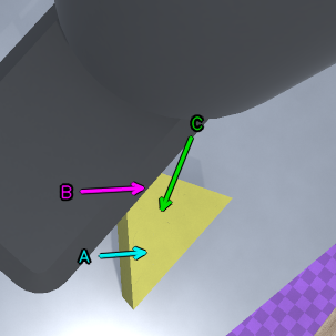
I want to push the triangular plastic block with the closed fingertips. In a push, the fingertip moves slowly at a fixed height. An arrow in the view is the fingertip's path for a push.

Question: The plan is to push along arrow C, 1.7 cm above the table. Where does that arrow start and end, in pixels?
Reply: From [191, 137] to [162, 208]

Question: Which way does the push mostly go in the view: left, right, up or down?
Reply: down

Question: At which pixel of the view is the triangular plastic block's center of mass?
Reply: [154, 221]

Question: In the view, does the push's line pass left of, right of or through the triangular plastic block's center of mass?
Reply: Through it

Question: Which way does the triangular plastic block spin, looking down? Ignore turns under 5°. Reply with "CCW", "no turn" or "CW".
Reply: no turn
